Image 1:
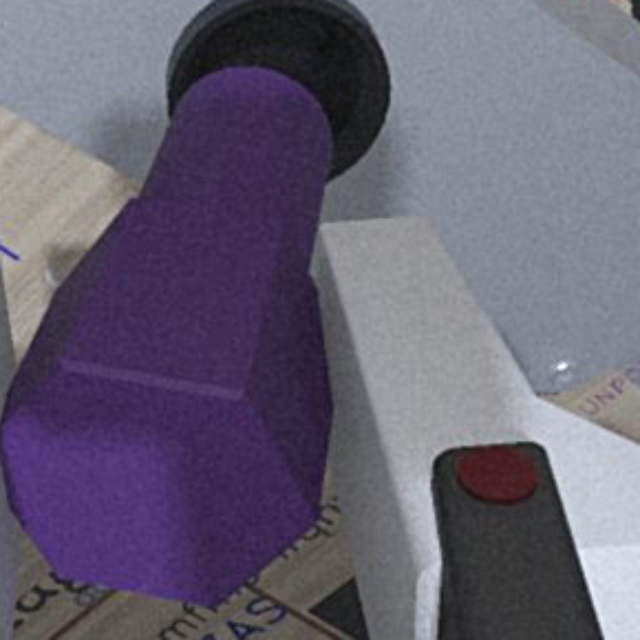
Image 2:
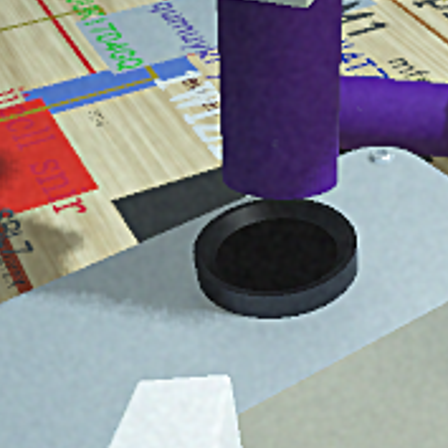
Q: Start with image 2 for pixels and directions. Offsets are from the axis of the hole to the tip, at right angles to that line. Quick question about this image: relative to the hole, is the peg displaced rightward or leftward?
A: It's displaced rightward.
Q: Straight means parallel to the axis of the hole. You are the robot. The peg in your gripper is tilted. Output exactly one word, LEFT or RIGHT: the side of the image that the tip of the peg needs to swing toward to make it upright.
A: RIGHT
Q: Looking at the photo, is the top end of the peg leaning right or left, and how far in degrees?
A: Right, 6.5°
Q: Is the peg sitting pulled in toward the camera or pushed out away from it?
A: Pushed out away from the camera, 4 mm.
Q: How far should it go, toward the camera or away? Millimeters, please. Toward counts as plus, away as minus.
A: +4 mm
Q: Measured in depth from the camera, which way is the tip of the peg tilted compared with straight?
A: Toward the camera
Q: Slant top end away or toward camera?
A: toward
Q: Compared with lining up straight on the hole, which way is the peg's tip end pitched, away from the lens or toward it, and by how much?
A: Toward the lens, 12.7°
